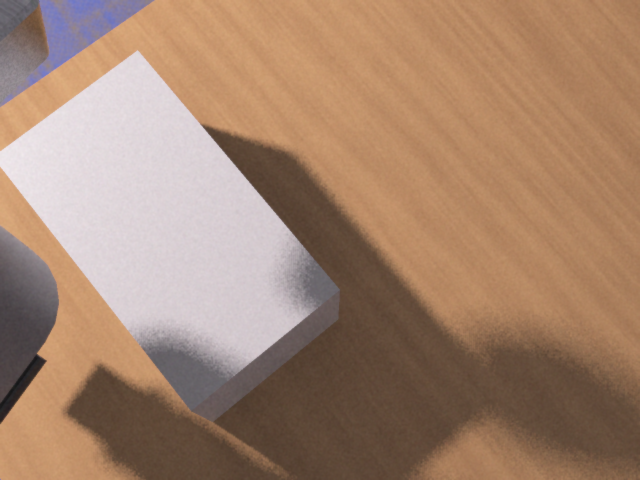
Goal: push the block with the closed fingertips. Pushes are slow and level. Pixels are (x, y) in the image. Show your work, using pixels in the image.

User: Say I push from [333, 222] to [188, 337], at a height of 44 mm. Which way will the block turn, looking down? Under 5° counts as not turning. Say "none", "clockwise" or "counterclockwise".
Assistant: Center of mass: [176, 243]
Looking along the push, its line passes 34 mm left of the center of mass.
Pushing on the left turns it clockwise.
Answer: clockwise
